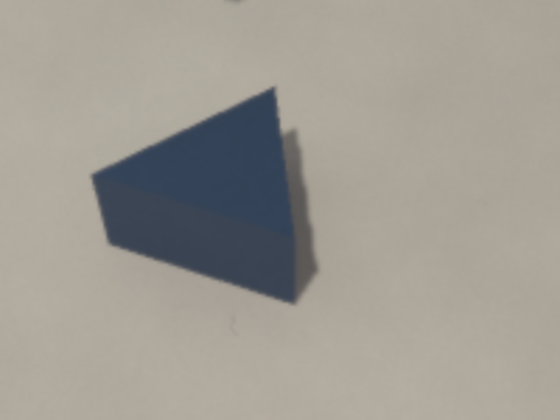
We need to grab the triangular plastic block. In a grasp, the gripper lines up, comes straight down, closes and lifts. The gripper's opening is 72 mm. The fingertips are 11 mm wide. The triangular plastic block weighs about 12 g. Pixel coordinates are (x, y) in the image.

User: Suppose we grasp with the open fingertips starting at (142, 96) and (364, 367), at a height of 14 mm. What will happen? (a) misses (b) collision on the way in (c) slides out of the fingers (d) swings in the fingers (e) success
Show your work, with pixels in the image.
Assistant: Way in: clear.
The fingers overlap it by 9 mm from their tips.
Width at the pads: 30 mm
Once gripped, the pads press on it head-on.
Weight: about 12 g
Center of mass: (223, 200), 5 mm horizontally from the middle of where it's gripped
The pads can hold that.
Answer: e
